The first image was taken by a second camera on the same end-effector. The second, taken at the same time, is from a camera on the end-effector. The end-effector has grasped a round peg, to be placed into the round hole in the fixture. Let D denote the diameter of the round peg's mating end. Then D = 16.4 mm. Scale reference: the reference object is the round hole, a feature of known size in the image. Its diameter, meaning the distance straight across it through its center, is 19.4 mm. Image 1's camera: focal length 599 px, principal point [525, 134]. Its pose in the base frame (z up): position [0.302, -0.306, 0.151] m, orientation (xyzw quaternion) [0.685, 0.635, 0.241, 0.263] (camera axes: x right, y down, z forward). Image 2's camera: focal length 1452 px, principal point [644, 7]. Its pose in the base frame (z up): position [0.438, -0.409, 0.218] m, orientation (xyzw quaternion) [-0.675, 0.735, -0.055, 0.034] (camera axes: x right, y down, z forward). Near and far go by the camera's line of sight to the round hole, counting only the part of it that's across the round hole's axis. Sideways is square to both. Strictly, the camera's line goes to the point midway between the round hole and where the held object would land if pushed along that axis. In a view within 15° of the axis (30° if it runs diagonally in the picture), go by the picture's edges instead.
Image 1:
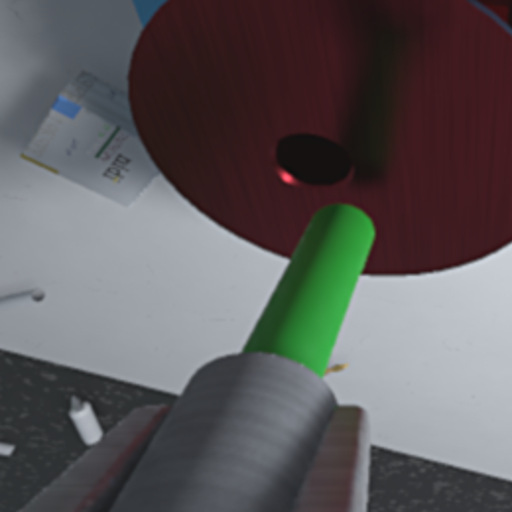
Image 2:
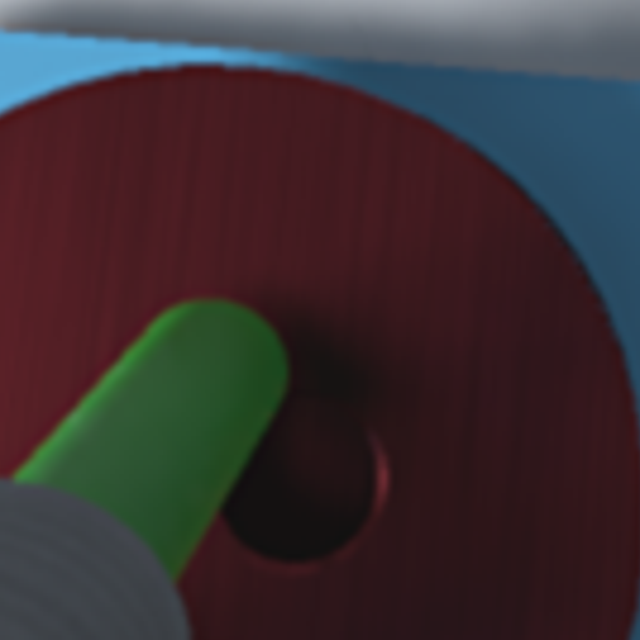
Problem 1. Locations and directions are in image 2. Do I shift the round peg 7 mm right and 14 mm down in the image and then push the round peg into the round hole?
No. Tilt the round peg's tail end 15° up in the image, pivoting on its tip. Then make that move, and push it straight in.
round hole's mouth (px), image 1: [312, 163]
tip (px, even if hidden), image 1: [343, 228]
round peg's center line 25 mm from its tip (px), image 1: [314, 293]
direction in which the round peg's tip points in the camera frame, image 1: [-0.01, -0.45, 0.89]
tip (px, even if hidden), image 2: [214, 367]
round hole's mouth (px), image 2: [295, 481]
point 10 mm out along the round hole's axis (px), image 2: [275, 499]
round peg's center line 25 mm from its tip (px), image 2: [141, 468]
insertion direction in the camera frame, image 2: [-0.02, 0.13, 0.99]
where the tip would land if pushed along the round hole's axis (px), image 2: [236, 357]
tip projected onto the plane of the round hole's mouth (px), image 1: [351, 201]
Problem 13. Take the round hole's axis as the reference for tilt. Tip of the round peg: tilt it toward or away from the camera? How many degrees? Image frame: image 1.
Toward, 14°
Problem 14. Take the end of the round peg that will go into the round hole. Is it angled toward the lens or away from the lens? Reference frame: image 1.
Away from the lens
